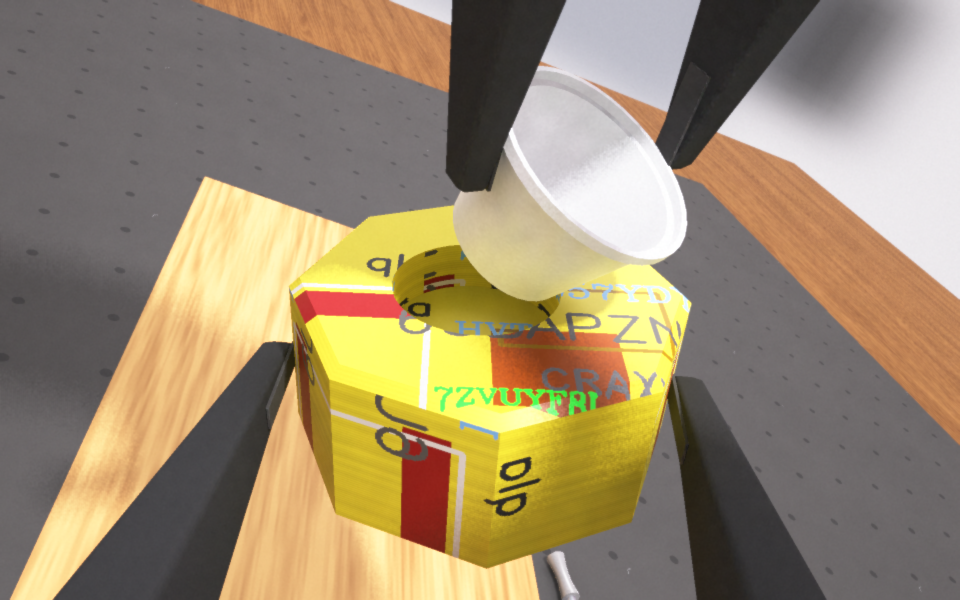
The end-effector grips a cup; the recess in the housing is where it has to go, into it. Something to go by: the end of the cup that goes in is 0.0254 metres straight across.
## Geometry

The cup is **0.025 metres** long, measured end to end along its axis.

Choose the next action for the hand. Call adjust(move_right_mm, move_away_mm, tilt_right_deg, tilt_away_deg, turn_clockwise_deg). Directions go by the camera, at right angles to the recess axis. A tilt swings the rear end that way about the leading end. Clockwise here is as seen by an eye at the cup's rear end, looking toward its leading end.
adjust(-5.5, -2.6, -32, 17, 0)
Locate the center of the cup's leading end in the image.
(510, 241)
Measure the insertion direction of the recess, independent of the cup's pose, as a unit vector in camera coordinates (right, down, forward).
[-0.07, 0.84, 0.54]
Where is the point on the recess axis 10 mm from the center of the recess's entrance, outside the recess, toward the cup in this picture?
(480, 239)
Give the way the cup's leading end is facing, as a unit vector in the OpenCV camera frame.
[-0.57, 0.50, 0.65]
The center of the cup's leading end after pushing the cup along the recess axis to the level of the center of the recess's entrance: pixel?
(506, 281)
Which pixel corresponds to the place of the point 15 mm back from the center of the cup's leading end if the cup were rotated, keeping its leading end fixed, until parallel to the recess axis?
(517, 166)
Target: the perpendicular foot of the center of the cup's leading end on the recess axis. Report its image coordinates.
(479, 246)
